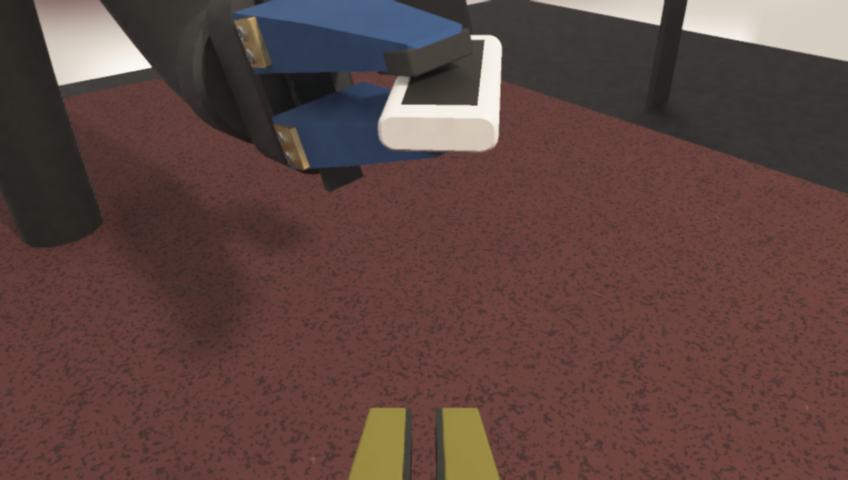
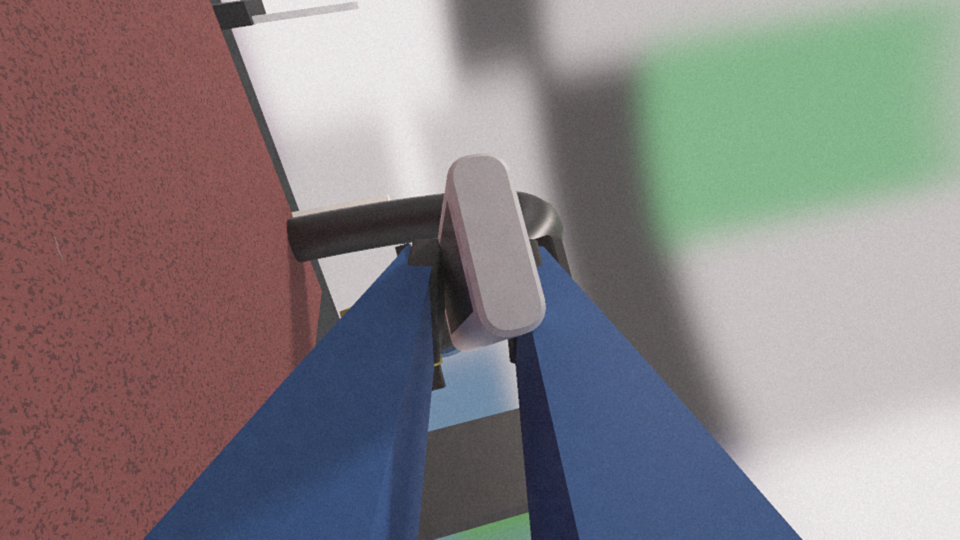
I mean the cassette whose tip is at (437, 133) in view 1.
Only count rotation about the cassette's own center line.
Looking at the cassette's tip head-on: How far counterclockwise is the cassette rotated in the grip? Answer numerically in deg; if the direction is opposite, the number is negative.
-13

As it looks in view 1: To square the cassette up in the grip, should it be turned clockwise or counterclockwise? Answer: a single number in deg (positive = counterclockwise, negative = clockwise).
13
